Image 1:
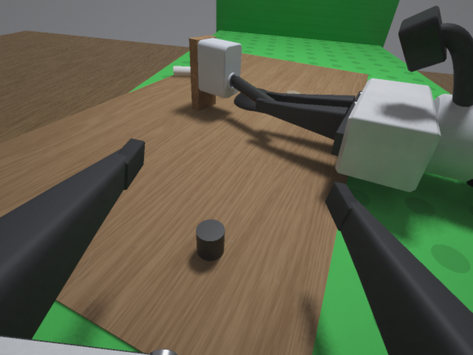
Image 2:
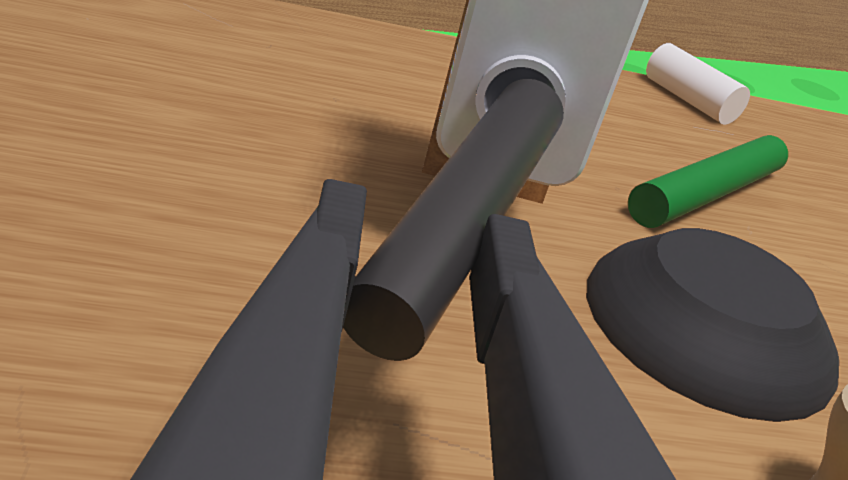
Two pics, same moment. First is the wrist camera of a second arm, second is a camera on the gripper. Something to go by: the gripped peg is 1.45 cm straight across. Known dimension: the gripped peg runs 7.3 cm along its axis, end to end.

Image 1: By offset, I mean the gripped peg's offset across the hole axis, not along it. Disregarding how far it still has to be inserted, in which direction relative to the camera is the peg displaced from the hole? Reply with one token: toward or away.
away
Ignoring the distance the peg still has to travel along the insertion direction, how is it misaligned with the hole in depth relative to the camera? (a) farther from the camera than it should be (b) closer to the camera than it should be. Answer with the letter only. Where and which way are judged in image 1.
a
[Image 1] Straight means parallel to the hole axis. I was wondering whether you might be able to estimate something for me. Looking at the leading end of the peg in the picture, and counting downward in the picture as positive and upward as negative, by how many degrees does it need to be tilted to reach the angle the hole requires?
+13°
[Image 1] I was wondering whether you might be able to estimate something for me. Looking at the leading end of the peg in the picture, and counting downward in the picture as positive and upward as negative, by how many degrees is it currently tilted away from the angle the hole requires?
-13°
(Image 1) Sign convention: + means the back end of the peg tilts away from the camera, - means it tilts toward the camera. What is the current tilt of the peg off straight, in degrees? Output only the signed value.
-12
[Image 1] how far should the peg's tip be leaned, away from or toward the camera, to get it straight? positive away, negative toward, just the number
-12°
